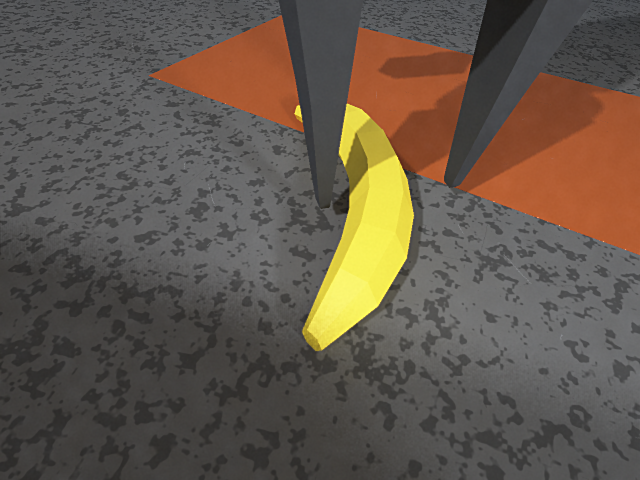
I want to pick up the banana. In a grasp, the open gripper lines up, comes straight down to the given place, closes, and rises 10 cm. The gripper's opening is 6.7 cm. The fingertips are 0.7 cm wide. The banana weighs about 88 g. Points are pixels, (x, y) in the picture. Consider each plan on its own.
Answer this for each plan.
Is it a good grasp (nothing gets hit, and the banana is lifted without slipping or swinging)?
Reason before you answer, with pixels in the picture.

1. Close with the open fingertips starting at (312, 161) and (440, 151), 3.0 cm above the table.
Way in: clear.
Between the pads: nothing. They close 0.3 cm short of it.
Answer: No

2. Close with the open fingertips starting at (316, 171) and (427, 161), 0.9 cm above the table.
Way in: clear.
The fingers overlap it by 1.8 cm from their tips.
Width at the pads: 3.1 cm
Once gripped, the pads press on it head-on.
Weight: about 88 g
Center of mass: (360, 181), 1.9 cm horizontally from the middle of where it's gripped
The pads can hold that.
Answer: Yes

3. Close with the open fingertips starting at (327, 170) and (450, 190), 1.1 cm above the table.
Way in: clear.
The fingers overlap it by 1.7 cm from their tips.
Width at the pads: 3.4 cm
Once gripped, the pads press on it about 10° from head-on.
Weight: about 88 g
Center of mass: (360, 181), 1.4 cm horizontally from the middle of where it's gripped
The pads can hold that.
Answer: Yes

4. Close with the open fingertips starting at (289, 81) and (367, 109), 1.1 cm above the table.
Way in: clear.
Between the pads: nothing. They close 1.1 cm to the side of it.
Answer: No

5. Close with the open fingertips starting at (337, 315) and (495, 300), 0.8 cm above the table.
Way in: a finger hits the banana at (337, 298).
Answer: No
